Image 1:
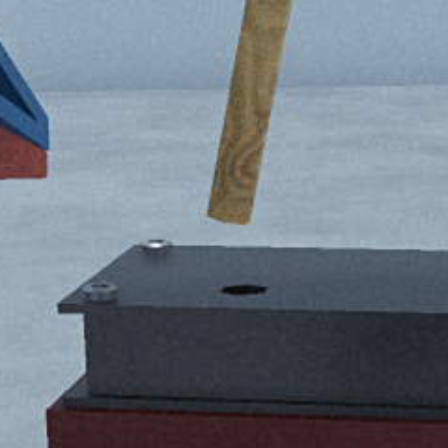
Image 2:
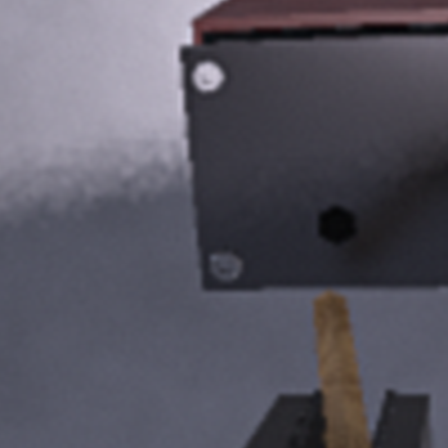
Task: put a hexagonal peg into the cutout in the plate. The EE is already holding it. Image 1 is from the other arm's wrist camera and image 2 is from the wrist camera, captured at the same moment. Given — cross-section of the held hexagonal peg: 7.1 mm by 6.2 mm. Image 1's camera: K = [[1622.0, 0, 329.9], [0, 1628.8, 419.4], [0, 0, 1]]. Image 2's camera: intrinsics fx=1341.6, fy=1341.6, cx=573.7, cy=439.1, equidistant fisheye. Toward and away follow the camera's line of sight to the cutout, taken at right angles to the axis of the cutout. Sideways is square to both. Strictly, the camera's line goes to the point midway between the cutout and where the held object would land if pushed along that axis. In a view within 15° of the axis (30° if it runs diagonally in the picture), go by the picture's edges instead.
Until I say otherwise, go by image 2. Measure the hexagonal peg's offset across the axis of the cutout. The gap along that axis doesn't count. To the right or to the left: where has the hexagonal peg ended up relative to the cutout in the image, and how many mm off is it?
To the right, 5 mm

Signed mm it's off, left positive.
-5 mm

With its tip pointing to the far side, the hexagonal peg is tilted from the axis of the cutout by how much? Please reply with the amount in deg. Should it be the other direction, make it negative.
7

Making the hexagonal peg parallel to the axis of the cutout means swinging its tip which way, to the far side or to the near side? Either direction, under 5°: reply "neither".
Near side

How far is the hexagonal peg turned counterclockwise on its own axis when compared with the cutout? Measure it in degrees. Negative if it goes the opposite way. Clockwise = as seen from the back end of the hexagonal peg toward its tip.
0

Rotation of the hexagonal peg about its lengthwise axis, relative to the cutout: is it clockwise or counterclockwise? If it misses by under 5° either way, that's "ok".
ok

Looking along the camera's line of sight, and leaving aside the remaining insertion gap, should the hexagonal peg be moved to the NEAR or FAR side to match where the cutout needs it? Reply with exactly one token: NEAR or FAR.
NEAR
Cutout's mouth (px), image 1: (243,289)
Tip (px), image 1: (228,218)
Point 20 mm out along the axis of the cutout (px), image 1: (240,165)
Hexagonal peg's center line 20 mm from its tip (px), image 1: (252,88)
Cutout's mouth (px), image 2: (337,225)
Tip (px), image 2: (330,308)
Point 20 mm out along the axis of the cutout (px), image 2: (318,262)
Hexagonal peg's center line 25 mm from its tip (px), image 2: (336,361)
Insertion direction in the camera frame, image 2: [0.00, -0.46, 0.89]
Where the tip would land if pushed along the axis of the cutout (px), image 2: (342,281)
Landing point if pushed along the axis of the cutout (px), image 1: (230,305)
